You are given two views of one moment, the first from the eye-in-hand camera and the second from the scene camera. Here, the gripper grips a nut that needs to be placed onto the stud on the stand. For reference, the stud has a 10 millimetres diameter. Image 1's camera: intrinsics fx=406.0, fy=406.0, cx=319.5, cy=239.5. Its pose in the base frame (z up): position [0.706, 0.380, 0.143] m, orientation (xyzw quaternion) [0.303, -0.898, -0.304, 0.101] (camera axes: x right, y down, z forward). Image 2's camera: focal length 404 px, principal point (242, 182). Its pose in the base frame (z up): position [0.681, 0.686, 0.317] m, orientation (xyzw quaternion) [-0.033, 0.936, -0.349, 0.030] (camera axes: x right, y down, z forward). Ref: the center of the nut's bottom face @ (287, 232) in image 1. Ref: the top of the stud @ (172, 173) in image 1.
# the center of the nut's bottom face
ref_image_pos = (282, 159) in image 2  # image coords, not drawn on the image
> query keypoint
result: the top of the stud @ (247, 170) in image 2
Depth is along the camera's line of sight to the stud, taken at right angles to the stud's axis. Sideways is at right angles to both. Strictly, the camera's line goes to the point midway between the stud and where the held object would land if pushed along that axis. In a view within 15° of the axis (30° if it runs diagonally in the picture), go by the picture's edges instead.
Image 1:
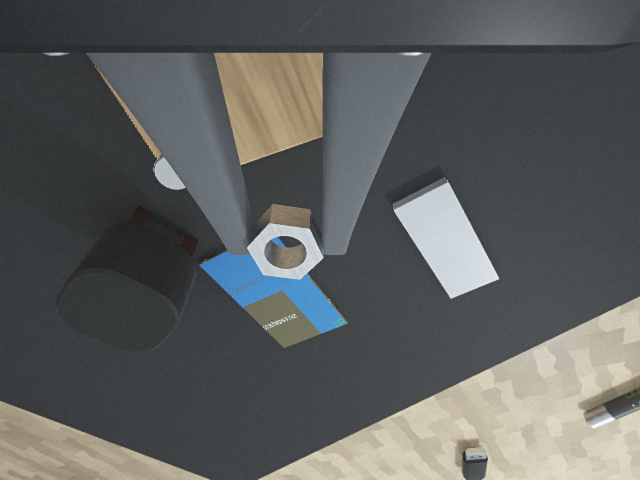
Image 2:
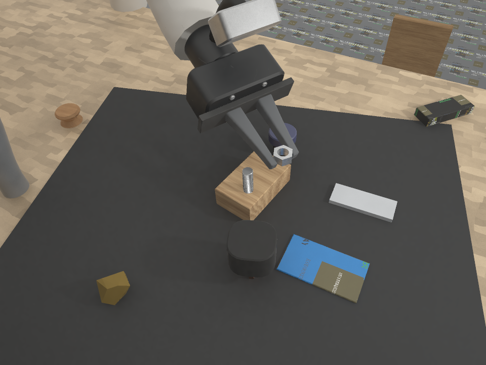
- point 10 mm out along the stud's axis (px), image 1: (160, 194)
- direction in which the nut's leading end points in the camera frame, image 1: [0.00, -0.61, 0.80]
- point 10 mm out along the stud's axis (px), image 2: (247, 163)
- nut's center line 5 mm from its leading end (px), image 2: (282, 155)
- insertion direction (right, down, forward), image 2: [0.03, 0.66, 0.75]
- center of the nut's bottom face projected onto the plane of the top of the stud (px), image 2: (282, 165)
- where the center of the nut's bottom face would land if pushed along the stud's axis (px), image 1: (289, 213)

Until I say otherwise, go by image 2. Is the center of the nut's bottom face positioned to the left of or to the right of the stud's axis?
right

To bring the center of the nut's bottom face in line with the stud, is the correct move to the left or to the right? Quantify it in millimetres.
left, 31.0 mm

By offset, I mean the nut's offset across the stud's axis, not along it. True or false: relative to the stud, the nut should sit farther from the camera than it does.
False

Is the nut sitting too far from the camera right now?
Yes
